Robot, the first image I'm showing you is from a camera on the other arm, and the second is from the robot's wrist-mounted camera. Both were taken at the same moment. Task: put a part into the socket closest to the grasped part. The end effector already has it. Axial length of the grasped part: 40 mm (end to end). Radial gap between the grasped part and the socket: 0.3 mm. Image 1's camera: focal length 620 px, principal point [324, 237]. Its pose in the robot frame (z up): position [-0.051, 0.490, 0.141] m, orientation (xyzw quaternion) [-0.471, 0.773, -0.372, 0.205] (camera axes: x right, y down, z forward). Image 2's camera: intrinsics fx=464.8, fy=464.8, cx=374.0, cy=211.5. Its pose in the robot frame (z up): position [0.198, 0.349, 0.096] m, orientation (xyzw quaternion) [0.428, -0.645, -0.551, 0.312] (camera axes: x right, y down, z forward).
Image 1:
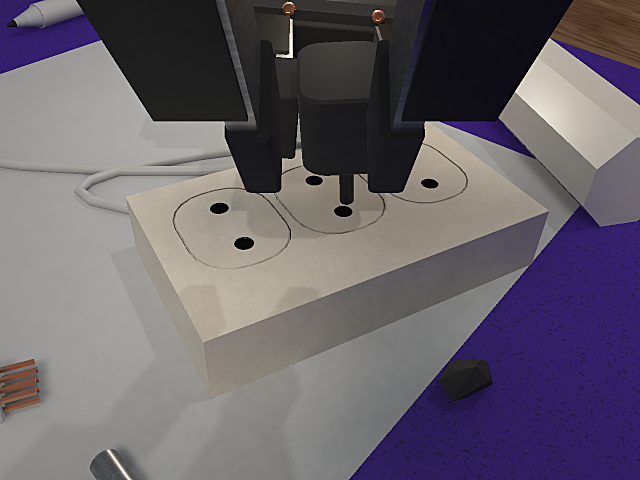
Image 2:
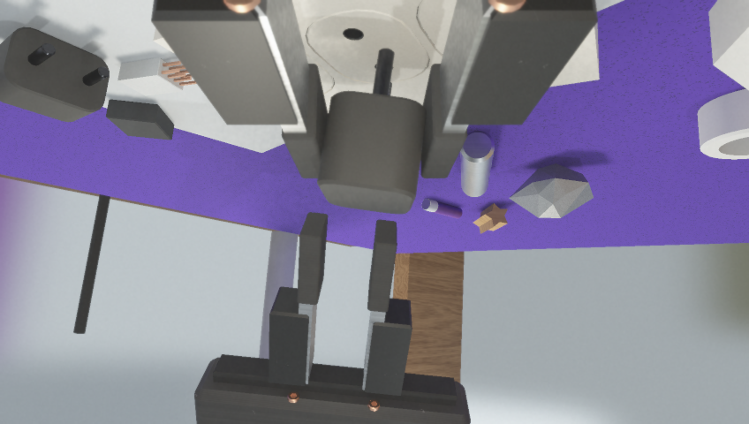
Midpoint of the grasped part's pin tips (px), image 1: [344, 182]
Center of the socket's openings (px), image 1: [328, 195]
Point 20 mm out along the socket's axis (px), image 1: [330, 141]
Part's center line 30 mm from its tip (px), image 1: [343, 99]
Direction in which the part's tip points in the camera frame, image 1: [0.04, 0.74, 0.67]
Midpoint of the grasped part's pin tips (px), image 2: [386, 67]
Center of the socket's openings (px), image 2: [369, 51]
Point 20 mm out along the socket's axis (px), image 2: [364, 115]
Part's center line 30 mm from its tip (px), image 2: [371, 167]
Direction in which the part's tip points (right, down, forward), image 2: [0.14, -0.98, 0.16]
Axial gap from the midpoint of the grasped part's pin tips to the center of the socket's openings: 4.8 mm
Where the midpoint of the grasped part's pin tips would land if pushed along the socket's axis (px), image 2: [387, 52]
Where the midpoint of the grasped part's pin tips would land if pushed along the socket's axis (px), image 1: [344, 195]
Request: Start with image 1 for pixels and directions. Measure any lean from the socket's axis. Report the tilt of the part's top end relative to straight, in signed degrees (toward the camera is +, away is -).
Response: +3°
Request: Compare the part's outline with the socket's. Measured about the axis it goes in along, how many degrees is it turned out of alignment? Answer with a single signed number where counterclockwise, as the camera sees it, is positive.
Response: -27 degrees
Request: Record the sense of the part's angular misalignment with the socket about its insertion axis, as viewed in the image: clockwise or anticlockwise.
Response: clockwise
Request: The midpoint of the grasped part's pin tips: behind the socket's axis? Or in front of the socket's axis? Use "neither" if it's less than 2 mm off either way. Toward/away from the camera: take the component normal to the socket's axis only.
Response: neither
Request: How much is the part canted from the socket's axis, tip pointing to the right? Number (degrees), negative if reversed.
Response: 4
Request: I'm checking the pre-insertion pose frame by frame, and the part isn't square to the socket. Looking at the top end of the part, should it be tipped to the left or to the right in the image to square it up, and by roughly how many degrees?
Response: To the right, about 4°
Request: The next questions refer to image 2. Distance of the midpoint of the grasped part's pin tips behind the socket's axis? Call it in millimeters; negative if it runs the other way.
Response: -0.4
